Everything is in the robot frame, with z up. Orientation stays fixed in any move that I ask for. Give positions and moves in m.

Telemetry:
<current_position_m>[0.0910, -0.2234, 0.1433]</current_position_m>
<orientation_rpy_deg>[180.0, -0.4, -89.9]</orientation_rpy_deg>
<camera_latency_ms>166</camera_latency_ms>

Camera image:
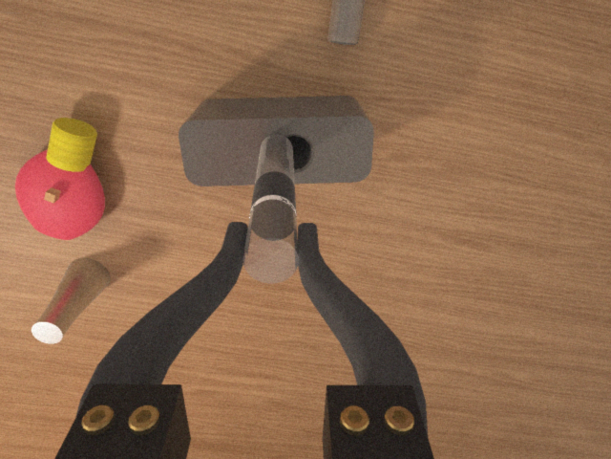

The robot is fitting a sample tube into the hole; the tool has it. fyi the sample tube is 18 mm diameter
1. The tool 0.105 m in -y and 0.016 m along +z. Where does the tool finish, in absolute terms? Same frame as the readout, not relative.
[0.0910, -0.3284, 0.1593]
